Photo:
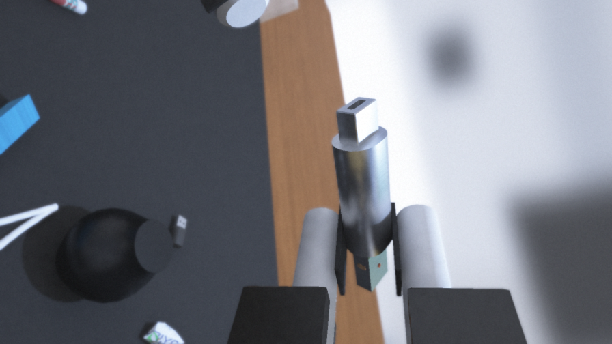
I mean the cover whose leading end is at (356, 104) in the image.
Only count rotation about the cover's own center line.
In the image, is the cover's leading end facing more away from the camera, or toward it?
toward
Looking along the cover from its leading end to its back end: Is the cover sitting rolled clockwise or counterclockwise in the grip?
clockwise
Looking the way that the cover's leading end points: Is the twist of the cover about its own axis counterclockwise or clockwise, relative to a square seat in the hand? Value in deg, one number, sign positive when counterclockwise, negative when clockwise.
31
